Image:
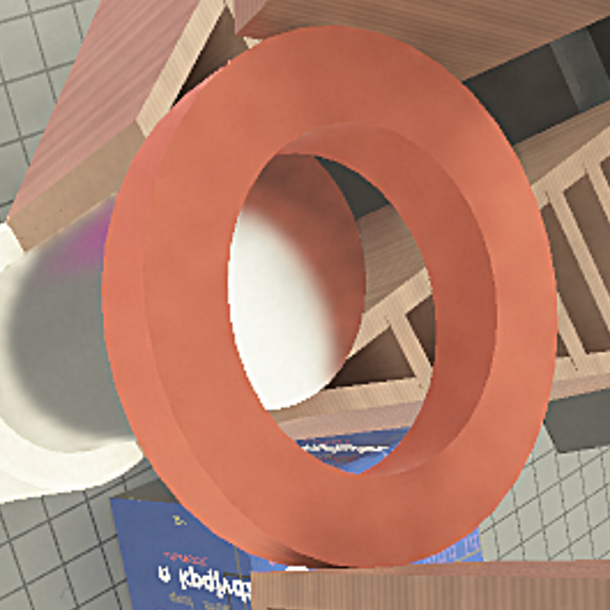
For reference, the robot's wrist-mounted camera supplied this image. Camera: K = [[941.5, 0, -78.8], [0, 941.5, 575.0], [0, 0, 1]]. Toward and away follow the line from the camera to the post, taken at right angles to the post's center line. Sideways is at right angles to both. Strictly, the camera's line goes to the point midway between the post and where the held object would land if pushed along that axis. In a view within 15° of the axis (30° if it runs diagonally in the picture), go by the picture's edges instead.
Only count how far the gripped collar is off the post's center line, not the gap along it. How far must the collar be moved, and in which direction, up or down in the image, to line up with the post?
4.1 mm up
